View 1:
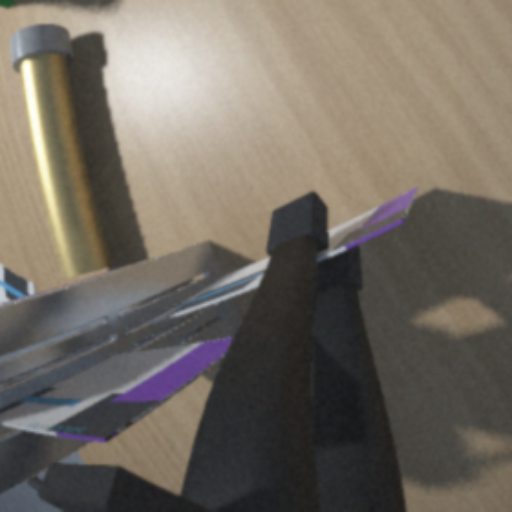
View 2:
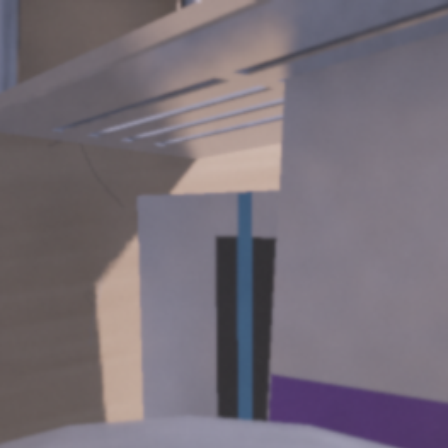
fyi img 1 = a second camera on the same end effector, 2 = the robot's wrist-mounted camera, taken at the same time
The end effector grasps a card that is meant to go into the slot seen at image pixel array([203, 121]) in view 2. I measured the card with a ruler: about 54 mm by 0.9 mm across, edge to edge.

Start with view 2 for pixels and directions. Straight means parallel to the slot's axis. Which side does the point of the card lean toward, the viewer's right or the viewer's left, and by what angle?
The viewer's left, 3°

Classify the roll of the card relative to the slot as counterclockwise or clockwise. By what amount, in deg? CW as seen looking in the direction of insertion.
Counterclockwise, 2°

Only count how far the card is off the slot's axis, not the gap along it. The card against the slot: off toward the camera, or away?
away

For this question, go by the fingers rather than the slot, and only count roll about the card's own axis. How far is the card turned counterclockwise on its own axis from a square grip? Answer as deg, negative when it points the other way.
-30

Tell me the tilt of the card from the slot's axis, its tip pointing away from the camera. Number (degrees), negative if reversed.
-5

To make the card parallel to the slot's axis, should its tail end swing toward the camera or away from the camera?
Toward
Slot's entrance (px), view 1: (174, 307)
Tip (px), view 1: (194, 296)
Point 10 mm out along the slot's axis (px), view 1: (193, 303)
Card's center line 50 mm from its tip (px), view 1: (310, 249)
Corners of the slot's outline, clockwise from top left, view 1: (125, 329), (211, 286), (212, 289), (127, 333)
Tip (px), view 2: (208, 192)
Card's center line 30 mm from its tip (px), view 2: (210, 383)
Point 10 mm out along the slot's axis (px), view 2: (200, 188)
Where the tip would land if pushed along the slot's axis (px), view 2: (211, 124)
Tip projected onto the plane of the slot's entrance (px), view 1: (173, 301)

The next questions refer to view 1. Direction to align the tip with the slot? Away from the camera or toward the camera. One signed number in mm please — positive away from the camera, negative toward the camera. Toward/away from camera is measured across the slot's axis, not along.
-0.9

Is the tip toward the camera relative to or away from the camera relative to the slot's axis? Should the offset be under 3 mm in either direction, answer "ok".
ok

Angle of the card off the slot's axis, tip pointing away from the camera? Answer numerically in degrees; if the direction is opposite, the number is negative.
-2

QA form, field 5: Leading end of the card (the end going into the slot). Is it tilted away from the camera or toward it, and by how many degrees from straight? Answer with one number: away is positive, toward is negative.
-2°
